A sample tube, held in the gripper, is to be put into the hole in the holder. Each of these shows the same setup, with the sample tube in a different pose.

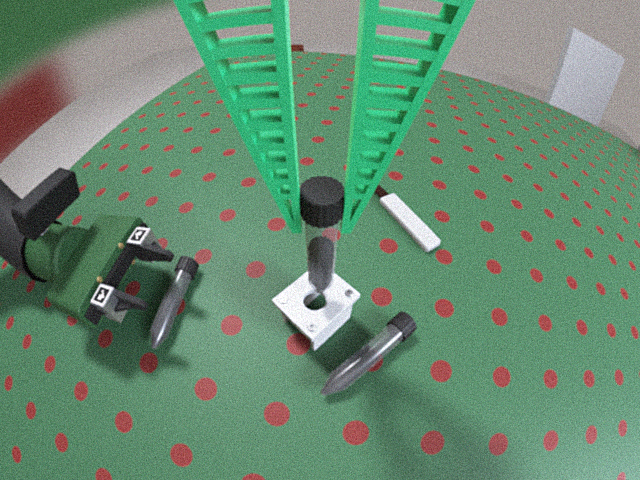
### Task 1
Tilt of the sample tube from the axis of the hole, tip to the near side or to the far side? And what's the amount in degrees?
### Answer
0.0 degrees
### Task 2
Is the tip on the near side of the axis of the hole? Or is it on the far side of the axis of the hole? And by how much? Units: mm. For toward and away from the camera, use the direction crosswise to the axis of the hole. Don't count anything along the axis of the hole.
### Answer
far side, 1 mm
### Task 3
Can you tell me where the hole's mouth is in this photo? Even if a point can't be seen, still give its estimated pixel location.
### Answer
(314, 298)
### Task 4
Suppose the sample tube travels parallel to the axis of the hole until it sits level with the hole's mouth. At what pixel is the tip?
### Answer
(320, 297)
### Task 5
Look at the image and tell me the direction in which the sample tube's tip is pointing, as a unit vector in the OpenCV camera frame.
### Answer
[0.00, 0.64, 0.77]

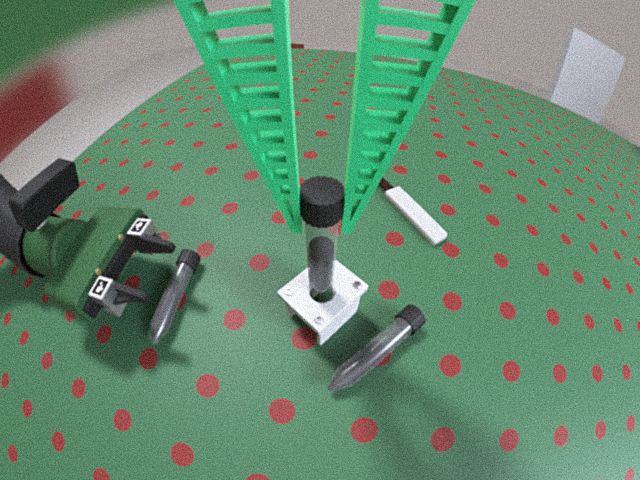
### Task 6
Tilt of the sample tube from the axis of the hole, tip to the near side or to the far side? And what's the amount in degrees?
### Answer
0.0 degrees
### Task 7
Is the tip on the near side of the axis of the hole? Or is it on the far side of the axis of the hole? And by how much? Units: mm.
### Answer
0 mm
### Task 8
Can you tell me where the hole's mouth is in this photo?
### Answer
(321, 290)
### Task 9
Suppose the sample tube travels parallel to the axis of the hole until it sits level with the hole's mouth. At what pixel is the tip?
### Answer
(321, 290)
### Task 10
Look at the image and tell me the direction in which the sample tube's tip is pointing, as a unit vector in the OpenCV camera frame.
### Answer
[0.00, 0.64, 0.77]
